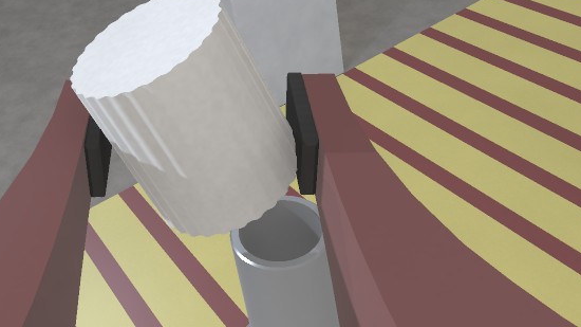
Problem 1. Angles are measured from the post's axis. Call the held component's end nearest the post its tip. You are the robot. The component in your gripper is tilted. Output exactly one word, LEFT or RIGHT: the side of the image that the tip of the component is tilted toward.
RIGHT
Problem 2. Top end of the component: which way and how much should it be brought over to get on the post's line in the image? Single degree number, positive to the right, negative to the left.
16°
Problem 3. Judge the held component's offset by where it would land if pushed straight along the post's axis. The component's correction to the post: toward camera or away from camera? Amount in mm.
Away from camera, 0.6 mm.
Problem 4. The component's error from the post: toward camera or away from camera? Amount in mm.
Toward camera, 0.6 mm.
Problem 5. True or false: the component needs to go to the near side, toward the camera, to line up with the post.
False
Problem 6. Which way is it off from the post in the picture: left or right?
Left
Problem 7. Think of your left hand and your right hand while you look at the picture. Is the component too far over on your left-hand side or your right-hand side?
It's too far over on the left-hand side.
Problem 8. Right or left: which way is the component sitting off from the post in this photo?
left
